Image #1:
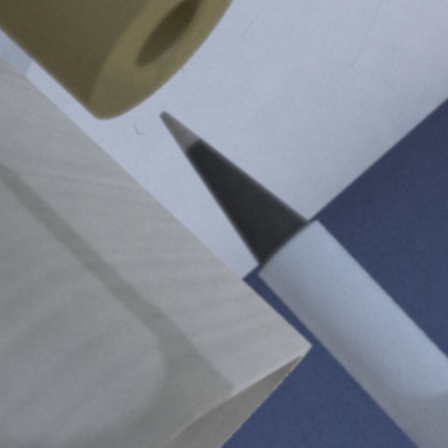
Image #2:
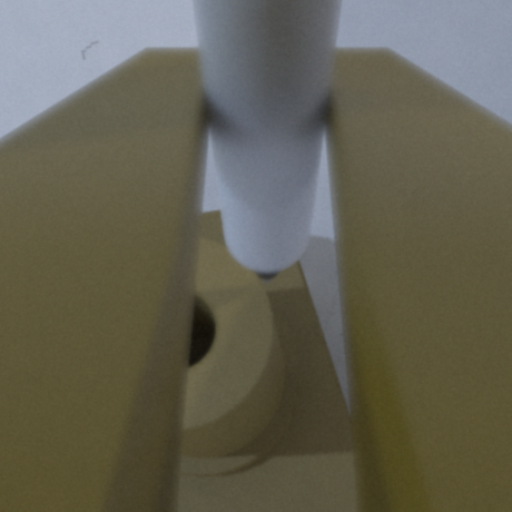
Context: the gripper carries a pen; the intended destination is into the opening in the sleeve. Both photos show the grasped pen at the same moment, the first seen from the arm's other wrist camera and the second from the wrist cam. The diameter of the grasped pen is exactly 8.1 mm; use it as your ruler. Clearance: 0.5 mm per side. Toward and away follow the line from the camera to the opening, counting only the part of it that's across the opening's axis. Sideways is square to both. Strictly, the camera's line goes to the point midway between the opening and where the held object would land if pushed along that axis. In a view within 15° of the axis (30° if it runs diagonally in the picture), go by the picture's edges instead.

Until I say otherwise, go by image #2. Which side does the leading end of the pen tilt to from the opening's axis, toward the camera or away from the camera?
Away
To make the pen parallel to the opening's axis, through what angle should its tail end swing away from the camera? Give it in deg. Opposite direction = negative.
+3.1
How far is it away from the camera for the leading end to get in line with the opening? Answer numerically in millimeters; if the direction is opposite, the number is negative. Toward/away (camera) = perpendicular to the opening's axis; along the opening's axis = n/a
0
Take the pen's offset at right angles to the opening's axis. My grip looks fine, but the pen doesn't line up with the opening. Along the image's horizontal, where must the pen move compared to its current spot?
To the left of it.
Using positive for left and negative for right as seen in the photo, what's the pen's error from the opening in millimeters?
-12 mm
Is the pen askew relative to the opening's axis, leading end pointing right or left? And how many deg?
2.8 degrees left
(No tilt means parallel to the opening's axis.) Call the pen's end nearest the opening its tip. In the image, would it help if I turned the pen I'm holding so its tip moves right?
Yes
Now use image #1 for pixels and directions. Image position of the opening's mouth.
[171, 33]
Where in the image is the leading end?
[162, 113]
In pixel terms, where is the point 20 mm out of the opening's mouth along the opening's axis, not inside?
[323, 170]
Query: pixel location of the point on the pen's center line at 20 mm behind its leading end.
[292, 252]
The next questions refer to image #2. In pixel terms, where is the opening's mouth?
[175, 329]
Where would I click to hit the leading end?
[267, 279]
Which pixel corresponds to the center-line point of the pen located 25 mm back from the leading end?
[267, 212]
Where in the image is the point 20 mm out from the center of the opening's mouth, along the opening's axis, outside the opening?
[144, 280]
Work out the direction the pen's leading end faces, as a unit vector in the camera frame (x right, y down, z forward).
[0.00, 0.39, 0.92]
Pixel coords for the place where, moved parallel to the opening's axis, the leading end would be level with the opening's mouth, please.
[268, 284]
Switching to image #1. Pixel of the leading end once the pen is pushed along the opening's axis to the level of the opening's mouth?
[148, 100]
